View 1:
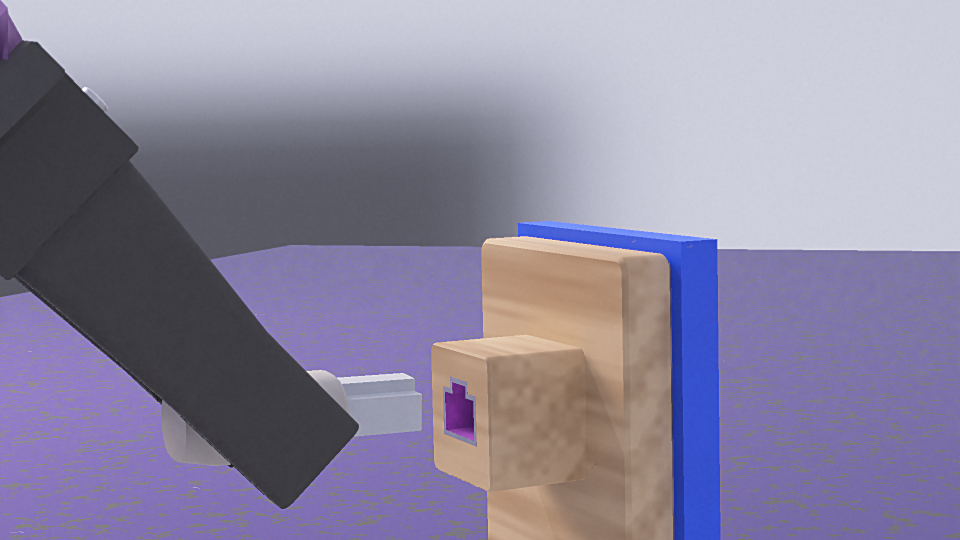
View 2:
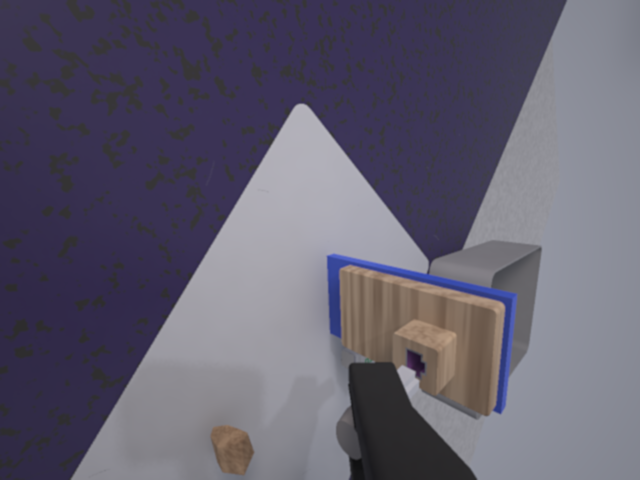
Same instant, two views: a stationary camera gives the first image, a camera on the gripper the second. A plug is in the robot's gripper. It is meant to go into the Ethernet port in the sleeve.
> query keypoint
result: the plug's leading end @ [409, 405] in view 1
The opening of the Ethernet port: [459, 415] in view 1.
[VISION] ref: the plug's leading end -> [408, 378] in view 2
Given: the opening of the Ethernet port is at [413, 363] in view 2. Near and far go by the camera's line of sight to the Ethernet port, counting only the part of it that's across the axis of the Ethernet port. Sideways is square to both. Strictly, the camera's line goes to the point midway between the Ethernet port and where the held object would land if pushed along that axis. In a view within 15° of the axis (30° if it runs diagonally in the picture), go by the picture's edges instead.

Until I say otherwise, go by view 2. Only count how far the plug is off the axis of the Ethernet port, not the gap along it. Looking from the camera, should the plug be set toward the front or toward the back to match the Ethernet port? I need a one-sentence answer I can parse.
It should be set toward the back.
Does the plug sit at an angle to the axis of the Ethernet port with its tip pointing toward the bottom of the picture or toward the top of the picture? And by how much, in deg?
2 deg up
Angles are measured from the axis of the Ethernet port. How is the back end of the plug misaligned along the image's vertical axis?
Tilted down
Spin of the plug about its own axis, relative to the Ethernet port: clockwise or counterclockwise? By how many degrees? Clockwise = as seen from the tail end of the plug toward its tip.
4 deg clockwise
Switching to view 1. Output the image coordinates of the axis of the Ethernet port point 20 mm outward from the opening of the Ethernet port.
[358, 426]
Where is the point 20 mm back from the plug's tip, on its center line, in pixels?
[305, 413]
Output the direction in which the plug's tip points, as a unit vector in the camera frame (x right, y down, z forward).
[0.89, -0.04, 0.45]
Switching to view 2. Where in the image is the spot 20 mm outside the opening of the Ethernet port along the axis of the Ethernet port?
[390, 383]
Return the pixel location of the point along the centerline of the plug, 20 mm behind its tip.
[384, 403]
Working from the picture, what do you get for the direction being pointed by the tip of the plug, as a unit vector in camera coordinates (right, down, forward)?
[0.70, -0.20, 0.69]
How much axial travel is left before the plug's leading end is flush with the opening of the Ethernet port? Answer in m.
0.0105 m
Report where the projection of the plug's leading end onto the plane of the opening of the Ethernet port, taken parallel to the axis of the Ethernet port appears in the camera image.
[419, 368]
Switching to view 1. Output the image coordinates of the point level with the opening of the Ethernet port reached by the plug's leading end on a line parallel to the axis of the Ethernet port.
[461, 399]
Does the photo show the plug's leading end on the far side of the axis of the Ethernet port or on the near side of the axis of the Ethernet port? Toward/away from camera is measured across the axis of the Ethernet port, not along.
near side
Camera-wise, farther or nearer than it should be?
Nearer
